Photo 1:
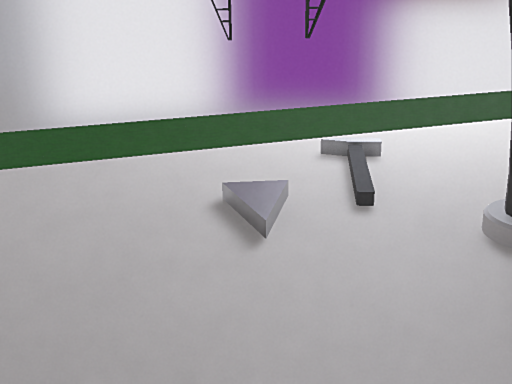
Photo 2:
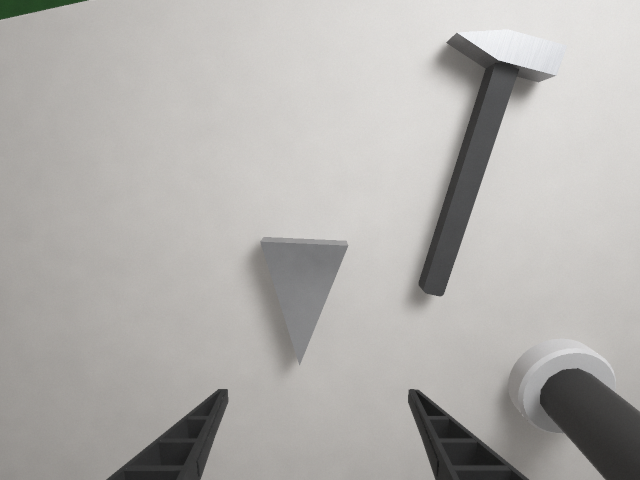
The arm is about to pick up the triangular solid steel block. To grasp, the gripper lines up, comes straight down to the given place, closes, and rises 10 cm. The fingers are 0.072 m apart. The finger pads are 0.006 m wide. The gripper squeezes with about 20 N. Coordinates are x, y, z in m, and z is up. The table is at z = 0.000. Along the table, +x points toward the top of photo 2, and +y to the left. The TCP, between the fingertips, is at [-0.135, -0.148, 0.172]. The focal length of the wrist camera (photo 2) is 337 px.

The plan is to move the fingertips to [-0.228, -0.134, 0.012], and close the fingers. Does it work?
No.
